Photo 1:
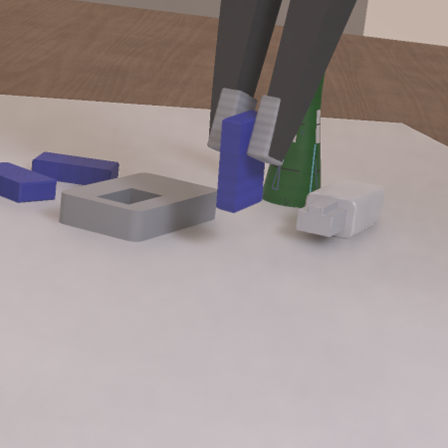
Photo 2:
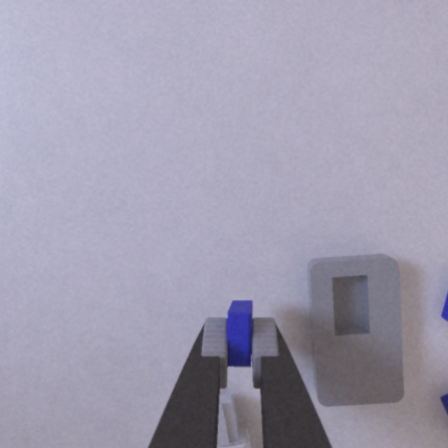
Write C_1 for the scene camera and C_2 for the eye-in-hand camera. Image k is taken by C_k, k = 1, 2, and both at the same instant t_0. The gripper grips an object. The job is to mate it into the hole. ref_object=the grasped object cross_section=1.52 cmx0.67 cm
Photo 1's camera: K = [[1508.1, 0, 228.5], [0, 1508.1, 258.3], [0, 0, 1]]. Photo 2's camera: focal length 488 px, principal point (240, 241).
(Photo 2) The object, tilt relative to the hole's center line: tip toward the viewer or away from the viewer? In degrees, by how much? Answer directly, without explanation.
6 degrees away
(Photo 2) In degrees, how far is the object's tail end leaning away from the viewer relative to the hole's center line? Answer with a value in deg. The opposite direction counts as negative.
-6
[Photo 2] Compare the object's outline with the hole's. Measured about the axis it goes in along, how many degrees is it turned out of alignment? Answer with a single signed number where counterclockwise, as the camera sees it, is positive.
-4 degrees
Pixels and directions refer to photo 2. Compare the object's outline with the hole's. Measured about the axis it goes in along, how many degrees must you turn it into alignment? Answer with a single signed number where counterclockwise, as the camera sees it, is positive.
+4 degrees
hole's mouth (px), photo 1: (130, 196)
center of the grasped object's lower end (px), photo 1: (239, 205)
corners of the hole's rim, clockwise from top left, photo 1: (95, 196), (131, 188), (163, 195), (128, 204)
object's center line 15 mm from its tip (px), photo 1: (242, 158)
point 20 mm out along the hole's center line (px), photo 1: (136, 133)
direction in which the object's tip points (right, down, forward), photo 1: [-0.07, 0.93, 0.35]
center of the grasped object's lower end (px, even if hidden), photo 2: (242, 322)
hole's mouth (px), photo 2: (351, 305)
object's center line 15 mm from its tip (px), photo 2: (240, 331)
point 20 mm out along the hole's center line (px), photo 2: (364, 322)
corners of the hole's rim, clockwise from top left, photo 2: (331, 277), (367, 274), (369, 333), (335, 335)
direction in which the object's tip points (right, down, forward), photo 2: [0.04, -0.01, 1.00]
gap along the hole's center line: 4.5 mm
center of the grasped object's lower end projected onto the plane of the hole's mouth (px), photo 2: (242, 318)
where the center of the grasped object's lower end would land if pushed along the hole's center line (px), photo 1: (237, 220)
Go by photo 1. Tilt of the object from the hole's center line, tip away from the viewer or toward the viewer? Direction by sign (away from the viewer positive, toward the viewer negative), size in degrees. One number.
6
